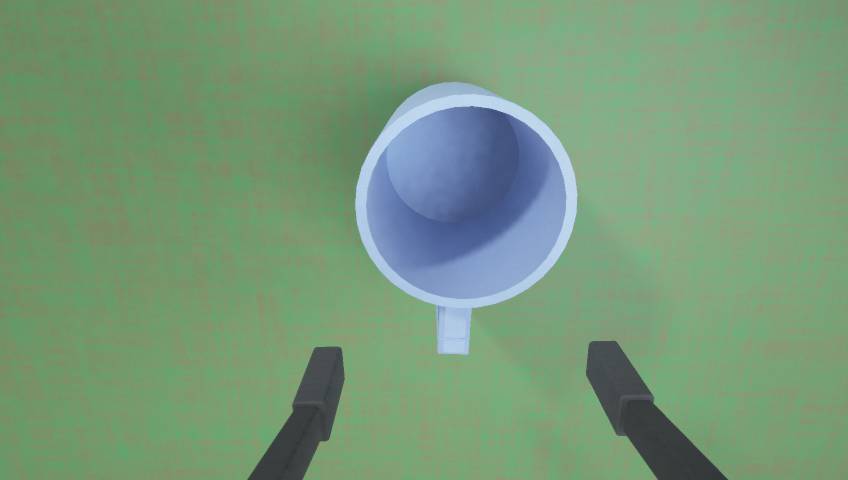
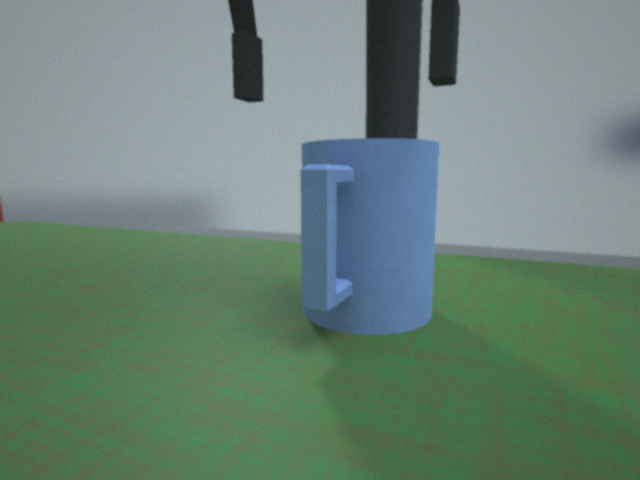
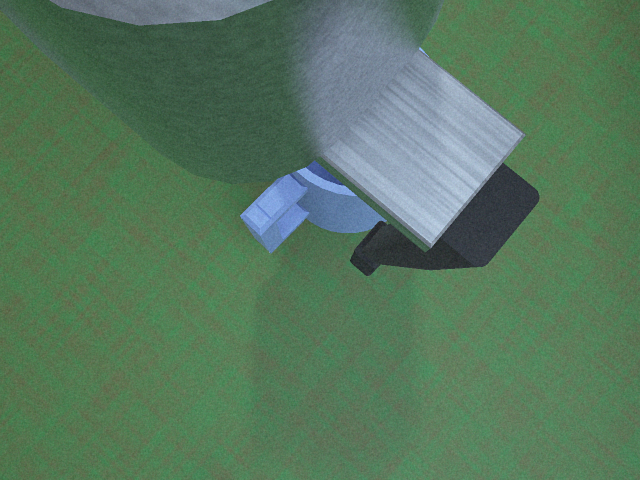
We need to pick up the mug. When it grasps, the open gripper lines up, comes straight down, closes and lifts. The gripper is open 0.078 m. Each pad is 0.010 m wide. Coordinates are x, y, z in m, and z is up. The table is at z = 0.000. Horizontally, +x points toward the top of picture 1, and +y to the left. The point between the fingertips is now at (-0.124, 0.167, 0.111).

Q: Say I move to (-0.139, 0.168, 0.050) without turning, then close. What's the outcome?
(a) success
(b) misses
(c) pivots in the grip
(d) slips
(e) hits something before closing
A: a

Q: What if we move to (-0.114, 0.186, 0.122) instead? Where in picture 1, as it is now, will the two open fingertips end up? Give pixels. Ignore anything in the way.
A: (270, 357) and (536, 352)

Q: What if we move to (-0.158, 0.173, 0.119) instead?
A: (327, 465) and (564, 461)
